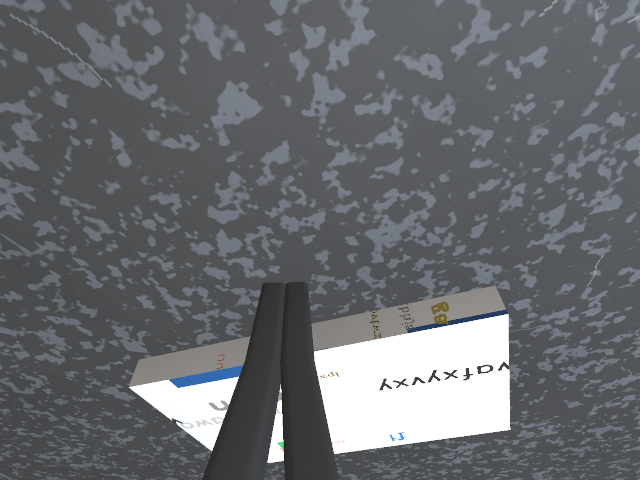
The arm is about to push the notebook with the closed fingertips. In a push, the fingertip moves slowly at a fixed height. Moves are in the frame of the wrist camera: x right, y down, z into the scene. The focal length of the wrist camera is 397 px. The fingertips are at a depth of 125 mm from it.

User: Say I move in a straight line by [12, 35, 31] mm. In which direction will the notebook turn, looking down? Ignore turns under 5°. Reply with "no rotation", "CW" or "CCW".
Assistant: no rotation
